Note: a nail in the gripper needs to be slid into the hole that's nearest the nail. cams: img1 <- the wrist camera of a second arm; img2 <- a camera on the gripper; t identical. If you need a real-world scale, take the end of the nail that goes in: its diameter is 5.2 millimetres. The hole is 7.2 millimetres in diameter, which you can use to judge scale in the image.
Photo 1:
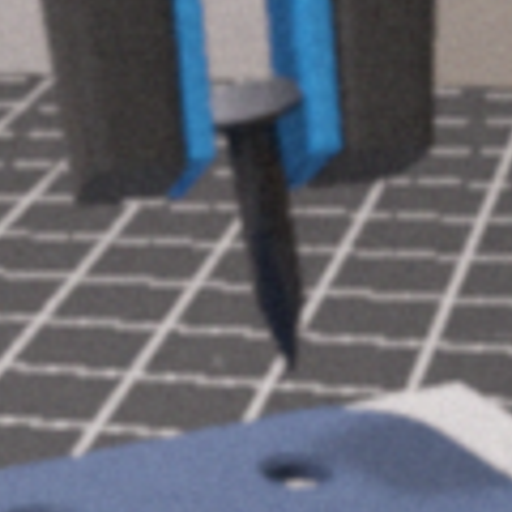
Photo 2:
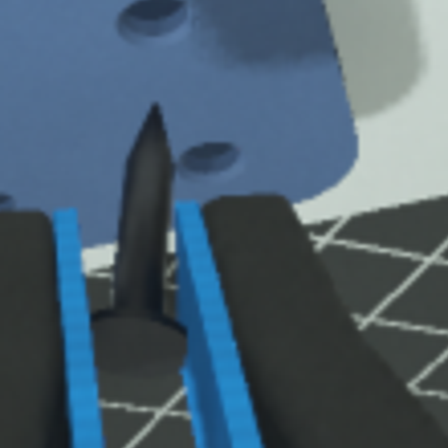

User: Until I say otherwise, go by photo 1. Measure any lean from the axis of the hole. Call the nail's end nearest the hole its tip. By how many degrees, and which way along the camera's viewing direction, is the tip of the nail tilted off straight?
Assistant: 3° away from the camera
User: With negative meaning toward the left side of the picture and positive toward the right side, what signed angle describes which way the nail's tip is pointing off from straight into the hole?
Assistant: +10°
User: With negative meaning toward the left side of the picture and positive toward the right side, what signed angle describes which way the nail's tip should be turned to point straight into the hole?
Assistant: -10°
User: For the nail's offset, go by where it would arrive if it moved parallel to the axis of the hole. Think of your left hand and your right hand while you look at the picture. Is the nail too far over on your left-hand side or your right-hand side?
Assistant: It's too far over on the left-hand side.
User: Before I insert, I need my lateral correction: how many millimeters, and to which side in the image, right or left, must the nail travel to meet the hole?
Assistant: 1.1 mm, right
